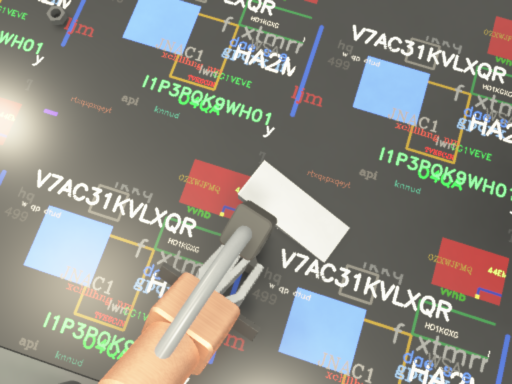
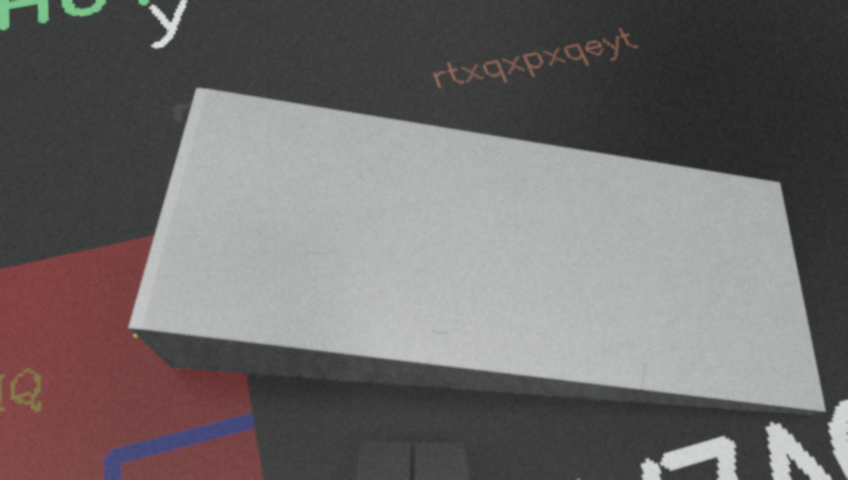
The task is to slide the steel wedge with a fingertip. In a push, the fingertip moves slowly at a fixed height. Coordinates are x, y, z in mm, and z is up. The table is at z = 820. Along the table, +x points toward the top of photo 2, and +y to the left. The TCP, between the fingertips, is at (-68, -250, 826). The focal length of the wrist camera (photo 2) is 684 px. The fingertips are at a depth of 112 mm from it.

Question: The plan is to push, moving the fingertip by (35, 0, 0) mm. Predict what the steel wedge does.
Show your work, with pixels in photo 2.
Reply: The push goes from (412, 470) to (416, 273).
In photo 2, it goes mostly up.
The center of mass is at (420, 250). Projected to the push's height, it's at (419, 254).
The push's line passes through the center of mass.
Pushing up, through the center of mass, slides it with almost no turn.
Answer: It slides along with almost no turn.
